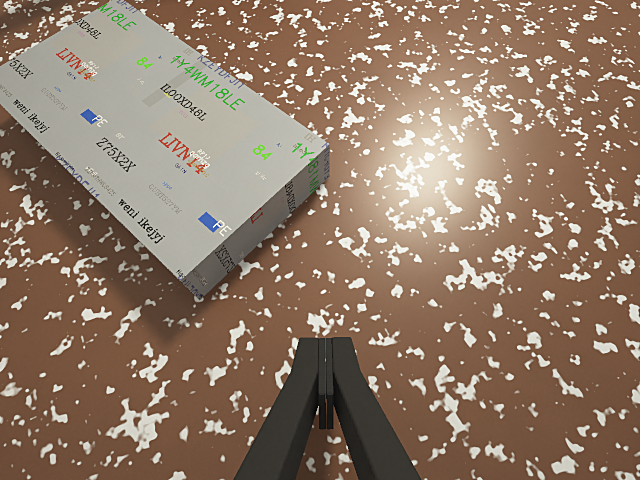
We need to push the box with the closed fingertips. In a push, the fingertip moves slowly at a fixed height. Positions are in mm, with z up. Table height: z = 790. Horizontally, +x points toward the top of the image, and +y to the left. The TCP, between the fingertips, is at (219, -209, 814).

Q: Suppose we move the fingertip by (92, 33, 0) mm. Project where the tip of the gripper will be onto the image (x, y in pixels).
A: (258, 165)

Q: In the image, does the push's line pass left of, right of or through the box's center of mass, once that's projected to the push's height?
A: Right of it

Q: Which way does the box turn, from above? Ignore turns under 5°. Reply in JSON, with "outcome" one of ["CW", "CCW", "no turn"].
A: {"outcome": "CCW"}

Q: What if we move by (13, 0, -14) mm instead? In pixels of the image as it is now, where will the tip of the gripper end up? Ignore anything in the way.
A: (325, 328)

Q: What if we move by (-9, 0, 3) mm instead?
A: (325, 377)
